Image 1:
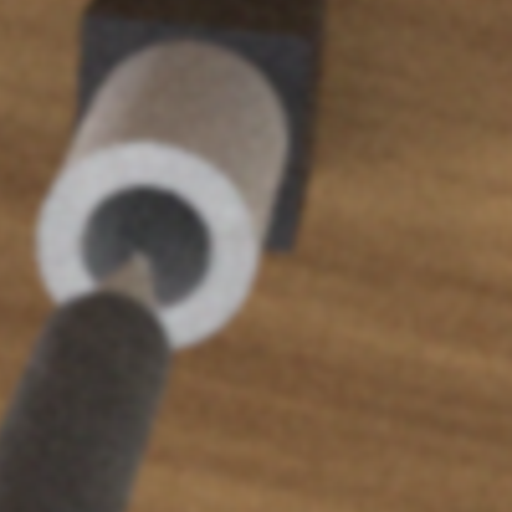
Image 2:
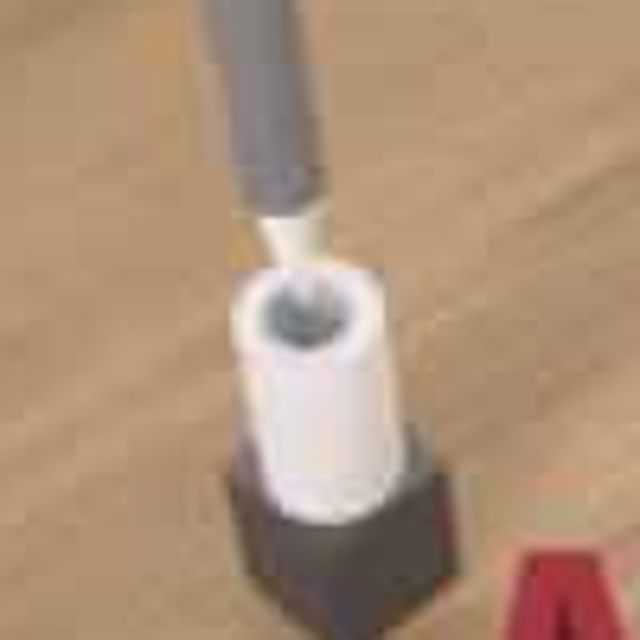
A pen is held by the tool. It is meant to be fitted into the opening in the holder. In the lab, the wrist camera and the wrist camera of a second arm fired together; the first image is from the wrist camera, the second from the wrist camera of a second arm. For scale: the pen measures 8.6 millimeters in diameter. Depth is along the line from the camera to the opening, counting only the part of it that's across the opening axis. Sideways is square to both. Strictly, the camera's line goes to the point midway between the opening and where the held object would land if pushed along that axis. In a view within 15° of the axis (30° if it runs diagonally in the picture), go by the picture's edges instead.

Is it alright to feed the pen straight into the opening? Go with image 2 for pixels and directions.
Yes. It's lined up and straight, so guide it straight in.
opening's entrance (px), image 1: (146, 248)
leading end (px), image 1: (140, 259)
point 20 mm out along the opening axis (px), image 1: (108, 350)
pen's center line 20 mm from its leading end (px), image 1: (101, 363)
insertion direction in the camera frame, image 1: [0.00, -0.35, 0.94]
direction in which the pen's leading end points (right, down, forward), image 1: [0.00, -0.35, 0.94]
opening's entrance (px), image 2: (307, 314)
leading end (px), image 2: (303, 299)
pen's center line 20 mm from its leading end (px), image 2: (281, 172)
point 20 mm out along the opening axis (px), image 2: (285, 189)
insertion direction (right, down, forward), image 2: [-0.02, 0.68, 0.73]
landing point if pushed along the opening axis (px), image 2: (306, 314)
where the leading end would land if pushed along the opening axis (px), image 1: (145, 247)
